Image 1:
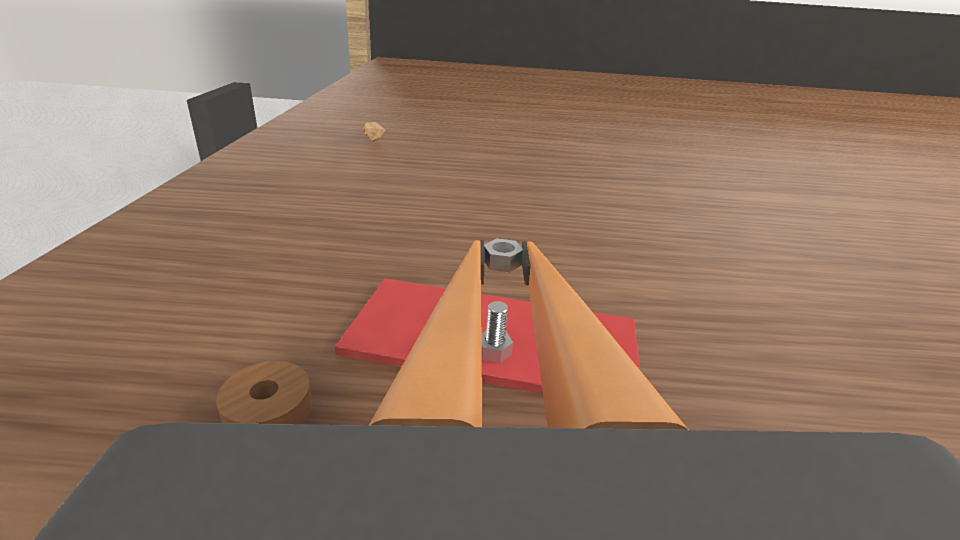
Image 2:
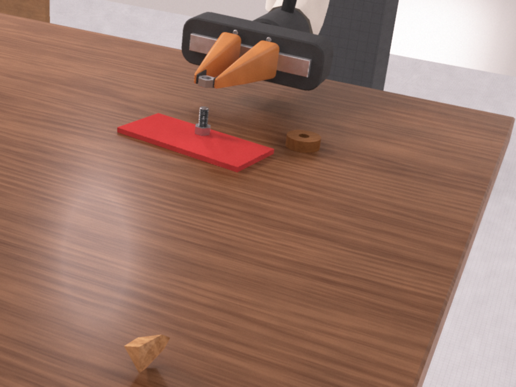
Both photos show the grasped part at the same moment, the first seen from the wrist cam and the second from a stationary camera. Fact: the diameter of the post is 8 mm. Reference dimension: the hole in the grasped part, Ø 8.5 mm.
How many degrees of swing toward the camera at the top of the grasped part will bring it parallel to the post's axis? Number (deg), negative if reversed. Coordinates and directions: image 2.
-1
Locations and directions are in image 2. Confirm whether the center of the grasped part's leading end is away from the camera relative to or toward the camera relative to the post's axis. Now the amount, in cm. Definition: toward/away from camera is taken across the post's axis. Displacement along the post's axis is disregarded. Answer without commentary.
toward, 0.01 cm
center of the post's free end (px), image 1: (498, 306)
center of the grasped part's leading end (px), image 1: (502, 263)
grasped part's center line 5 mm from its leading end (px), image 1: (503, 251)
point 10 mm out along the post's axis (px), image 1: (500, 285)
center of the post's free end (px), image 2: (204, 107)
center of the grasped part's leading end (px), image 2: (205, 85)
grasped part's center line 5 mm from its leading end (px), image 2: (206, 79)
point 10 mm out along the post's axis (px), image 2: (205, 96)
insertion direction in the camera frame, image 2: [-0.10, 0.91, 0.41]
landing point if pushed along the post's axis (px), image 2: (204, 107)
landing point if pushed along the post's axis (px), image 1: (498, 306)
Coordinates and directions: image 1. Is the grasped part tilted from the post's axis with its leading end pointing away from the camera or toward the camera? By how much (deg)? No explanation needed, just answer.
0°
